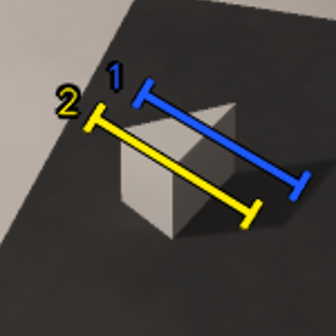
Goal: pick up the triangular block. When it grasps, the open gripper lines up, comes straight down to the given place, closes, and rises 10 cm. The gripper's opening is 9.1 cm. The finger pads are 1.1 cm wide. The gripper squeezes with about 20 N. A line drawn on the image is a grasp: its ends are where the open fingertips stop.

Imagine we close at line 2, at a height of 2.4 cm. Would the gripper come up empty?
No
